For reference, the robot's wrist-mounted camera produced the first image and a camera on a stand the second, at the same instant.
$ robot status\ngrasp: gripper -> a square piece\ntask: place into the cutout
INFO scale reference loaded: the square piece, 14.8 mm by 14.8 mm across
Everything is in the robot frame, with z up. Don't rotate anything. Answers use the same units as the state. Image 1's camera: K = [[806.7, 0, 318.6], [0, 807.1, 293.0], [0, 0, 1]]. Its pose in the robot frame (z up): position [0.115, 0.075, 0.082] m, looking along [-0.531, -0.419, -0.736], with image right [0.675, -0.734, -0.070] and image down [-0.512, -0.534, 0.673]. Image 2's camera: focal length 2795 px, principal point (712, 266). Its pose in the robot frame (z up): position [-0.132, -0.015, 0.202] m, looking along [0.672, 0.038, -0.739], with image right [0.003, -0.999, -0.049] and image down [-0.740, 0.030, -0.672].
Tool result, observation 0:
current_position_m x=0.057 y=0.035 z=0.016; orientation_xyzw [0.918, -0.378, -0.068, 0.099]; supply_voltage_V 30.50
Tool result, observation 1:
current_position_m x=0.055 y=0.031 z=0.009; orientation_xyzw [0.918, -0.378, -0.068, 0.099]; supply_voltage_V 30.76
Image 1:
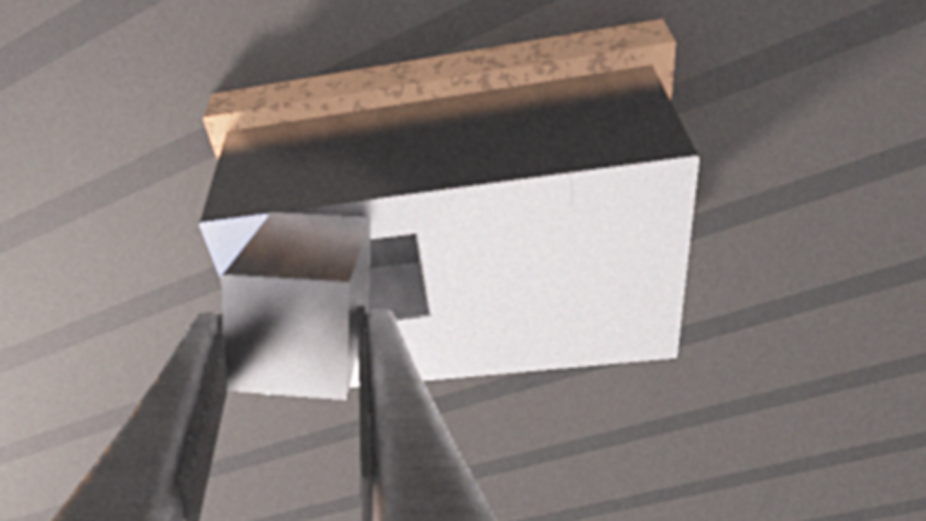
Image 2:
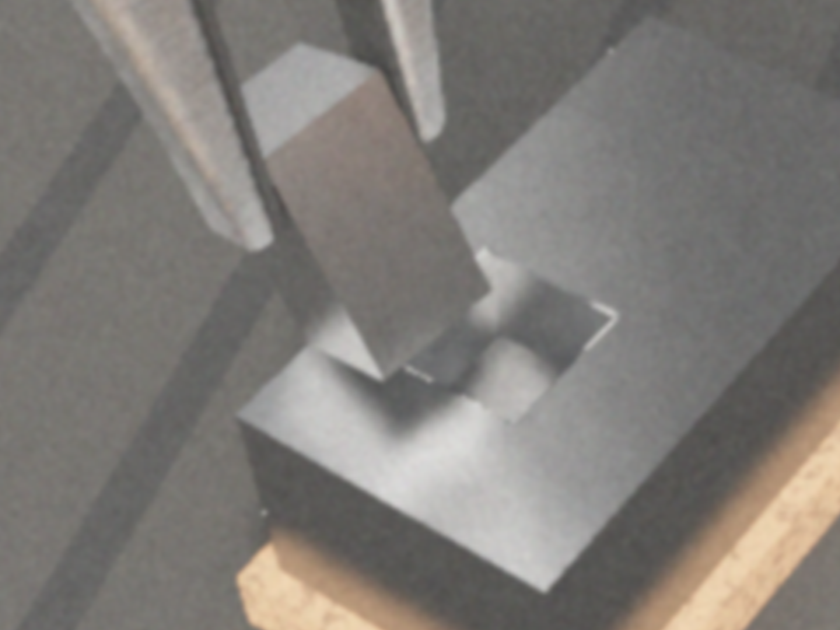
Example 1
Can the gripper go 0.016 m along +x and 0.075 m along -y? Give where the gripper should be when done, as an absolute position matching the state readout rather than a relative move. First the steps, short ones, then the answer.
Now at x=0.055 y=0.031 z=0.009
Move by x=0.016 y=-0.075 z=0.000
x: 0.055 + 0.016 = 0.071
y: 0.031 - 0.075 = -0.044
z: 0.009 + 0.000 = 0.009
Answer: x=0.071 y=-0.044 z=0.009
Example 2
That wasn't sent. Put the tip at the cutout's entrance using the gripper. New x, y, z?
x=0.055 y=0.021 z=0.006
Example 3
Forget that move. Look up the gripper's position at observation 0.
x=0.057 y=0.035 z=0.016
